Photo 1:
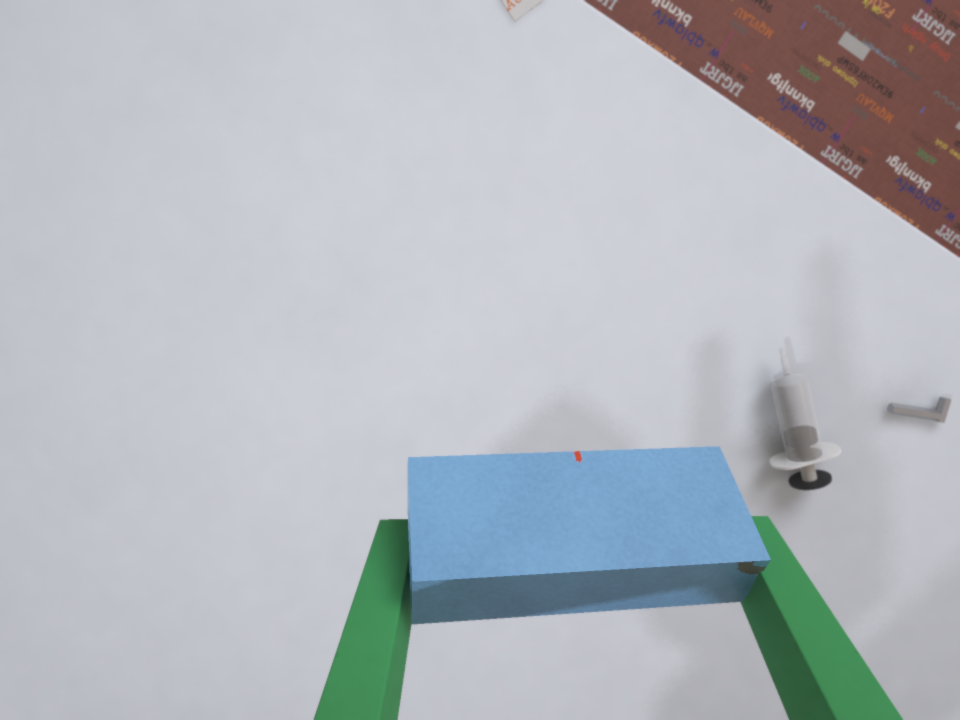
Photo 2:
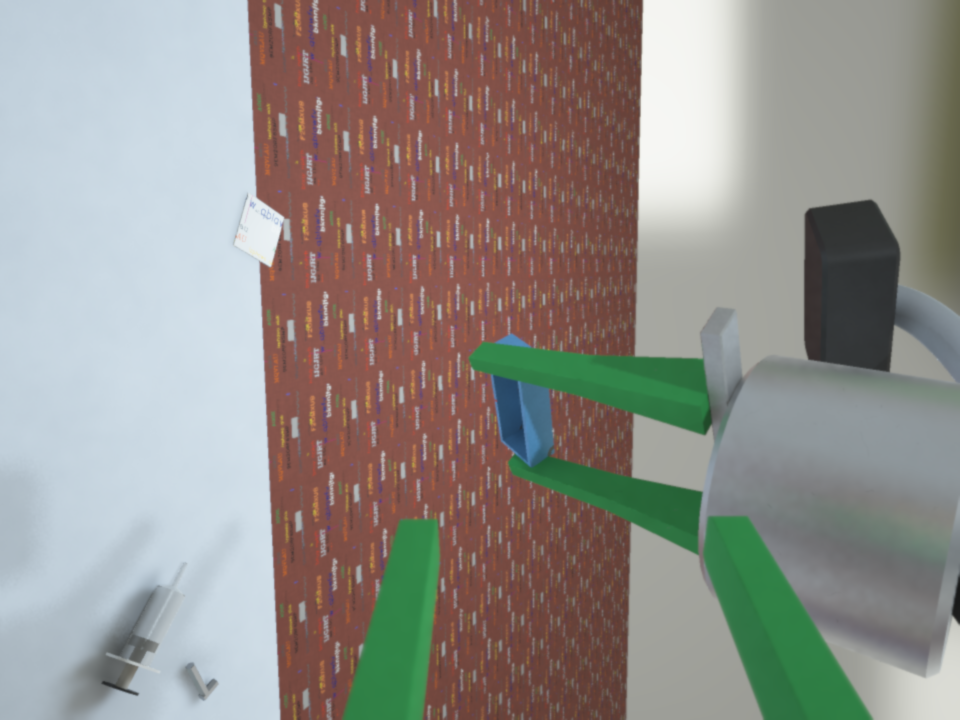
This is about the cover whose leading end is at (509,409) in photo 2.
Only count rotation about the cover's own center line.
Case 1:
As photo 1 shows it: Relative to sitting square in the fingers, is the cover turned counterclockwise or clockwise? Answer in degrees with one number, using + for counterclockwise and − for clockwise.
7

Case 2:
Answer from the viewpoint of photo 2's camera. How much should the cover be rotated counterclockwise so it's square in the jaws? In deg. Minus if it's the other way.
7
